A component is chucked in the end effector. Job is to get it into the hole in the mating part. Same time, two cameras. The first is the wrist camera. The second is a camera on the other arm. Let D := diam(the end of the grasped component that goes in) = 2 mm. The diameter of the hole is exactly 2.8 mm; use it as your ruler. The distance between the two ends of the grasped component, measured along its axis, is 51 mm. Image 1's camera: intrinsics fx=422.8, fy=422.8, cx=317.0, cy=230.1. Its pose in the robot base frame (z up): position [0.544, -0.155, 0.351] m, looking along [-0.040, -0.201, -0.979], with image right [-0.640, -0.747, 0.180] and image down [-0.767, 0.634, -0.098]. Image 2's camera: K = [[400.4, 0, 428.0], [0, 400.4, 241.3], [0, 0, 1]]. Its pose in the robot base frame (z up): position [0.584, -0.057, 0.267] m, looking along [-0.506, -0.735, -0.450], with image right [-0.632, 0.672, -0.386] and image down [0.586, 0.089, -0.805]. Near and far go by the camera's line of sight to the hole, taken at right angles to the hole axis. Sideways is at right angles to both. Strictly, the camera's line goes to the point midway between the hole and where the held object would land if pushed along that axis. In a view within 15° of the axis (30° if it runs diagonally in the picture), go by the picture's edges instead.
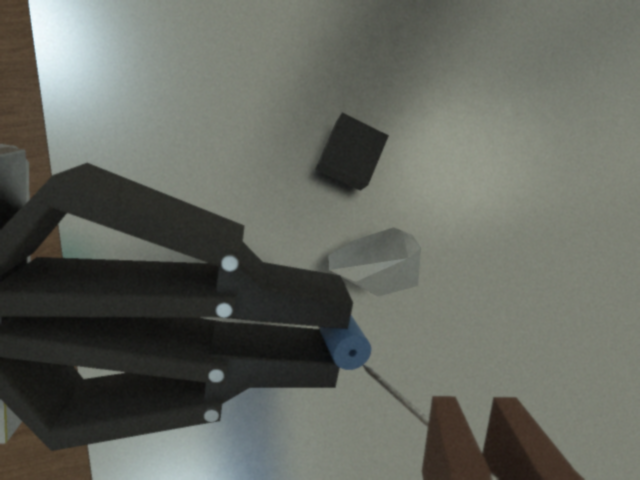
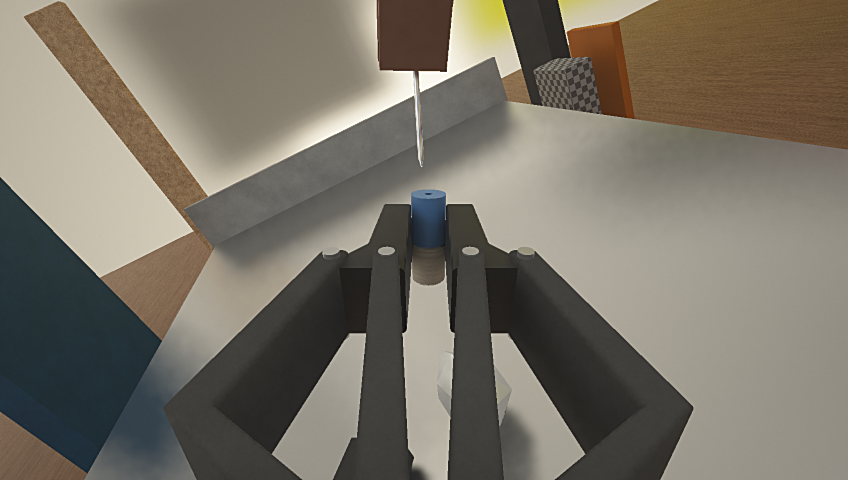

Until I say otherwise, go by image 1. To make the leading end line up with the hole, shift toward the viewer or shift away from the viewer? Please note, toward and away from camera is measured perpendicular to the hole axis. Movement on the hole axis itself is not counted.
Away

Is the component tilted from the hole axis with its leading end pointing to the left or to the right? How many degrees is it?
15° left

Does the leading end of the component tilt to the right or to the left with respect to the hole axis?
Left
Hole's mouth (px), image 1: (352, 353)
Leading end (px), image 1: (362, 364)
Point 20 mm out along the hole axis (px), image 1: (375, 394)
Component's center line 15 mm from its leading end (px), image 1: (395, 393)
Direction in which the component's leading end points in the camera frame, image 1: [-0.50, -0.26, 0.83]
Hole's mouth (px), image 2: (428, 193)
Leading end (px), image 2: (421, 167)
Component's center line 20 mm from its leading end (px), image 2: (418, 108)
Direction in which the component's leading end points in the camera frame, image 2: [0.06, 0.99, 0.12]
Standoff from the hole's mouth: 9.8 mm
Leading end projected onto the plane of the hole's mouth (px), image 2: (421, 194)
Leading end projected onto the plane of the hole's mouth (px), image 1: (352, 346)
